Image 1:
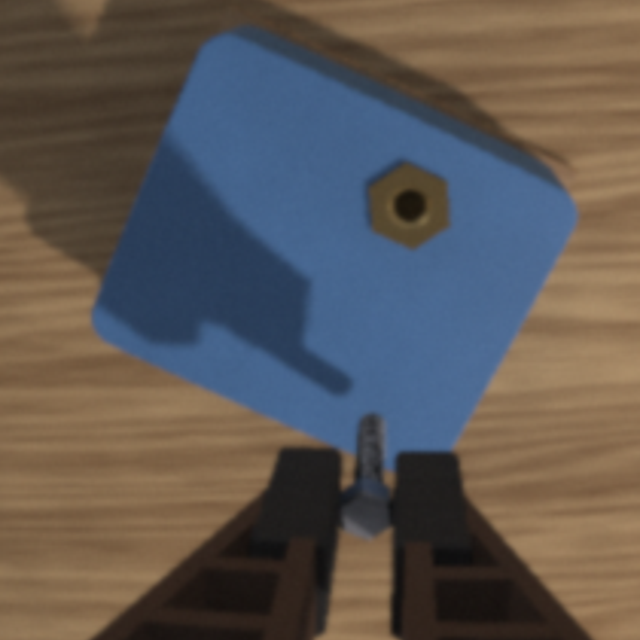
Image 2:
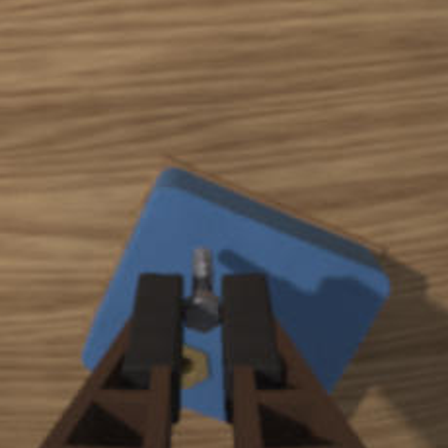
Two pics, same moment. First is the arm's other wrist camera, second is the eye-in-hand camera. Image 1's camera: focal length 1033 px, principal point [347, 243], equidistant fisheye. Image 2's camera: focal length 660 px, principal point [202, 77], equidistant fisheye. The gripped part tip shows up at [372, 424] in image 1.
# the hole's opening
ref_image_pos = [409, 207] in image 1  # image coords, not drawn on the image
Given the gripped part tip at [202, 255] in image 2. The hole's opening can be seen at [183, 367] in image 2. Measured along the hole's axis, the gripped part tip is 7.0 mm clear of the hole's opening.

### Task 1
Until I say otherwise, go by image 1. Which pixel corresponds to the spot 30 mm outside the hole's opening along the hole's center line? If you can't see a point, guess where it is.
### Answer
[411, 256]

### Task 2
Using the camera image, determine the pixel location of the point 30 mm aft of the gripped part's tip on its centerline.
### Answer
[366, 504]

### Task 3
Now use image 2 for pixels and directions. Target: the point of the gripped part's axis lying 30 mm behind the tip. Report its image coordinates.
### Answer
[202, 308]

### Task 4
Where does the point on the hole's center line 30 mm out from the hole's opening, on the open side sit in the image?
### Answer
[180, 428]

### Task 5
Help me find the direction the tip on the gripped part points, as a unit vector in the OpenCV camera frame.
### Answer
[0.00, -0.13, 0.99]

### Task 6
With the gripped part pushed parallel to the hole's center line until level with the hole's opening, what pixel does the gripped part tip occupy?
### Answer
[202, 245]

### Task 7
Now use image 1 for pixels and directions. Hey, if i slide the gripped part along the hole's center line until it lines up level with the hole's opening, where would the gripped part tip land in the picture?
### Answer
[373, 407]

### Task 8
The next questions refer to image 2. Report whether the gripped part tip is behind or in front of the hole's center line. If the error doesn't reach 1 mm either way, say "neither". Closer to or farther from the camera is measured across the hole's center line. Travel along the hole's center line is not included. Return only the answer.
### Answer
in front

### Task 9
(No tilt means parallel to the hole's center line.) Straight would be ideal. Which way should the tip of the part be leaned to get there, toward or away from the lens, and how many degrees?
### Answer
Away from the lens, 2°

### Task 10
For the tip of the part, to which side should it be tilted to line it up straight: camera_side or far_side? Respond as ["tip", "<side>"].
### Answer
["tip", "far_side"]

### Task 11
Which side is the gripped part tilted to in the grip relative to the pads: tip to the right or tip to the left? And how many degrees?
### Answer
0°

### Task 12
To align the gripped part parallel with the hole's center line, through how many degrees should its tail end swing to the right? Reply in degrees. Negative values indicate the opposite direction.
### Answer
0
